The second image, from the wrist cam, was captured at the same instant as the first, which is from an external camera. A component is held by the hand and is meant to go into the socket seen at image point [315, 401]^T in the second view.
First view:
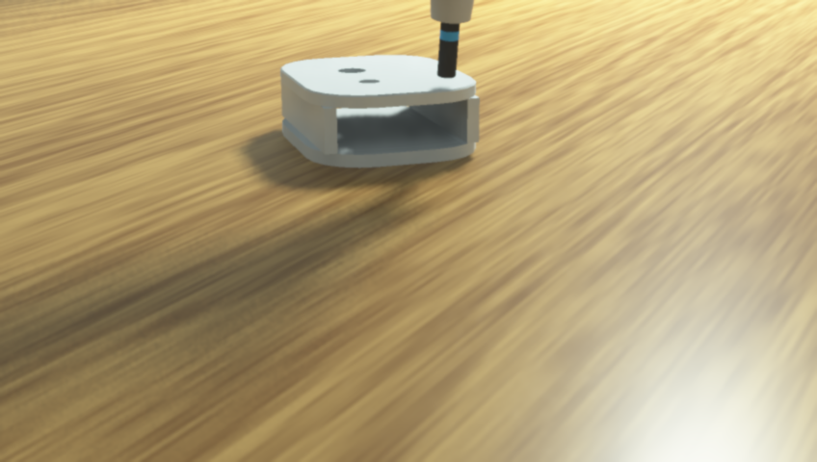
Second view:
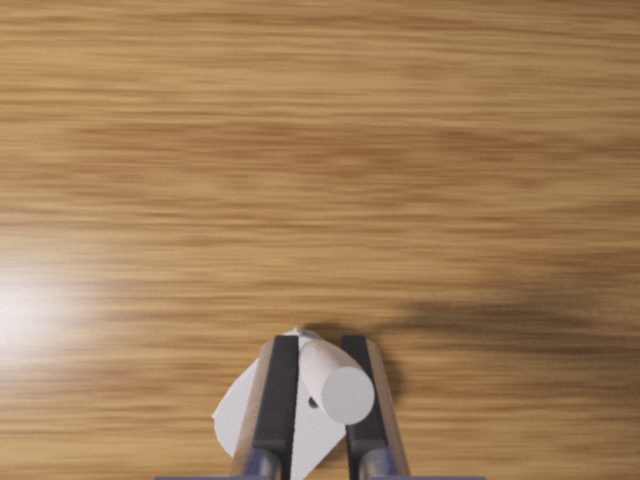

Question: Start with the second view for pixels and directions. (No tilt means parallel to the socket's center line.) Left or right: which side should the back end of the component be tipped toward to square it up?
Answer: Left
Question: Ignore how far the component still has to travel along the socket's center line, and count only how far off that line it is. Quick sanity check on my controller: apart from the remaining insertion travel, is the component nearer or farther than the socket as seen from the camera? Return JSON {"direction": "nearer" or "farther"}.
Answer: {"direction": "nearer"}
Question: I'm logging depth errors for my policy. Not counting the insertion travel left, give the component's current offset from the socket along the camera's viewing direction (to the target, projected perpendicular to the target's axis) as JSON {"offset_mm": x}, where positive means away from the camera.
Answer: {"offset_mm": -19.5}
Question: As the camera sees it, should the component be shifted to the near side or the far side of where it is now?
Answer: the far side
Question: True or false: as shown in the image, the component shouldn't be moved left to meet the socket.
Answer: True
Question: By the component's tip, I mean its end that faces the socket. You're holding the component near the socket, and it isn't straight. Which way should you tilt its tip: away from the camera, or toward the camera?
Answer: toward
